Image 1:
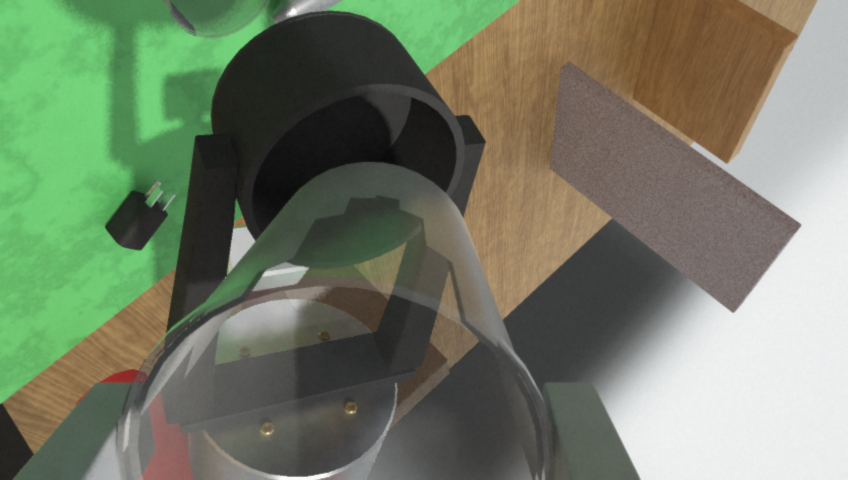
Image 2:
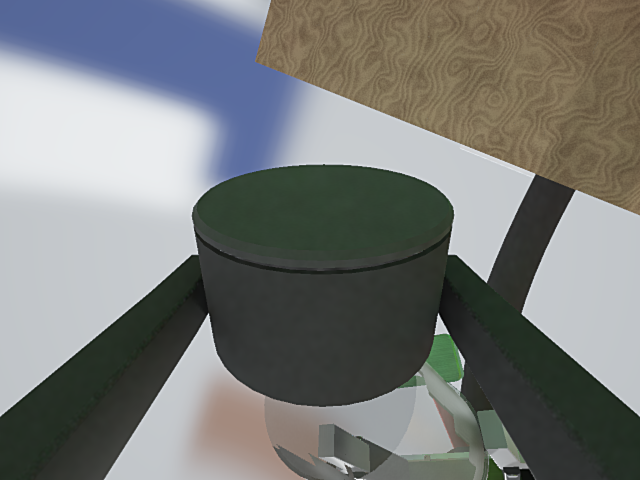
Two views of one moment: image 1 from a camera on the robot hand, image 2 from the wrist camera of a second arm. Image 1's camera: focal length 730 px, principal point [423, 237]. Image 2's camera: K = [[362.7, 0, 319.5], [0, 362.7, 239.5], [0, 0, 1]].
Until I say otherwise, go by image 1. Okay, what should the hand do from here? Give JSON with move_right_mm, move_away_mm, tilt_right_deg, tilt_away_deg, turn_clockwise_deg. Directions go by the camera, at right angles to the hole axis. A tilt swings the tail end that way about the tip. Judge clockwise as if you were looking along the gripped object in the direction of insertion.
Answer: {"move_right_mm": 5.9, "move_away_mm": -3.9, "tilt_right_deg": 13, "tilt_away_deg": 32, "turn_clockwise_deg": 0}
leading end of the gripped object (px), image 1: [372, 258]
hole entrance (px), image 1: [359, 185]
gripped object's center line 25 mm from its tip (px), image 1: [365, 301]
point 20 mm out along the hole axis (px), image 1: [385, 233]
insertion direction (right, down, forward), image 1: [-0.39, -0.68, 0.62]
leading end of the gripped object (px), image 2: [334, 385]
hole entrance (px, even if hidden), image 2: [323, 316]
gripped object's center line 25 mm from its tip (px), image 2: [363, 407]
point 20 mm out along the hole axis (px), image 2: [323, 365]
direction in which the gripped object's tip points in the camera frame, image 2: [-0.45, -0.59, -0.67]
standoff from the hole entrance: 22 mm
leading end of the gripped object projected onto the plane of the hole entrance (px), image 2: [334, 329]
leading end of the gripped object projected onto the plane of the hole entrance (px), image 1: [344, 203]
